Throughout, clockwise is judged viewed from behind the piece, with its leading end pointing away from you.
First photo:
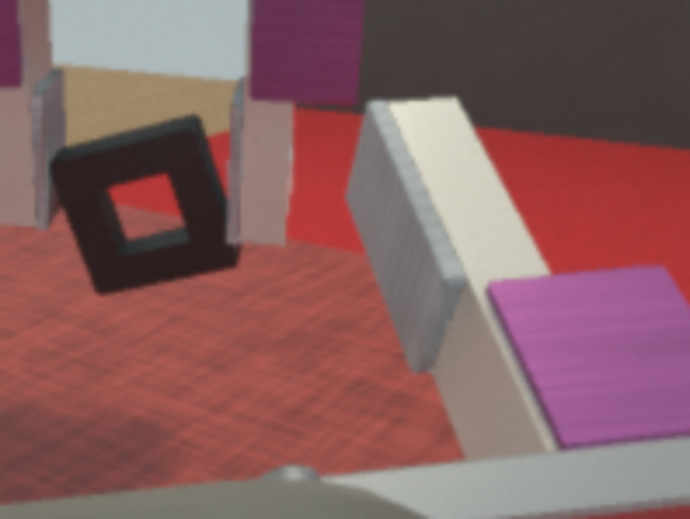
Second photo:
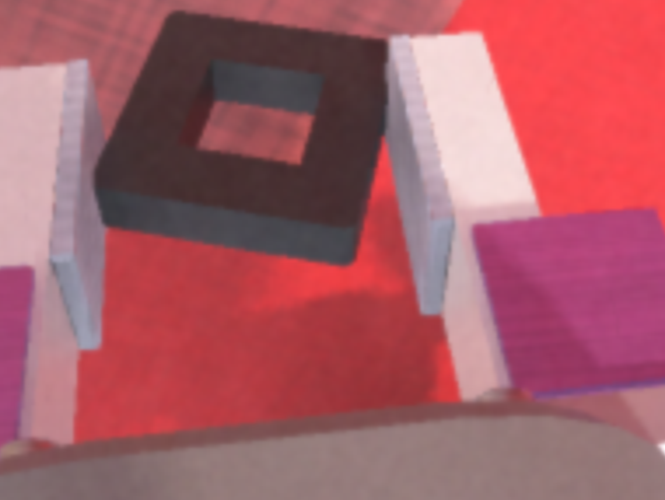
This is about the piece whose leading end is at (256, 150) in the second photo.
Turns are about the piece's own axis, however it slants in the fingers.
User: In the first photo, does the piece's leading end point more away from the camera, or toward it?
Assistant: toward
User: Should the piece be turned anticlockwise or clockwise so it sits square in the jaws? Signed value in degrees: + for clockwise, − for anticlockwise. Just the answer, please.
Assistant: -18
